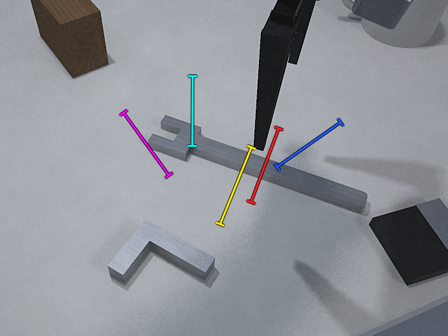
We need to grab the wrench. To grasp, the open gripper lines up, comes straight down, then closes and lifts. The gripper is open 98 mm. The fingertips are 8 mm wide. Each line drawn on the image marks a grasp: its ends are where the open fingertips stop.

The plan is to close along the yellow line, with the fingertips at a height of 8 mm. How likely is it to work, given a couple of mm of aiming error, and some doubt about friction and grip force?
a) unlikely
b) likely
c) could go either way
b
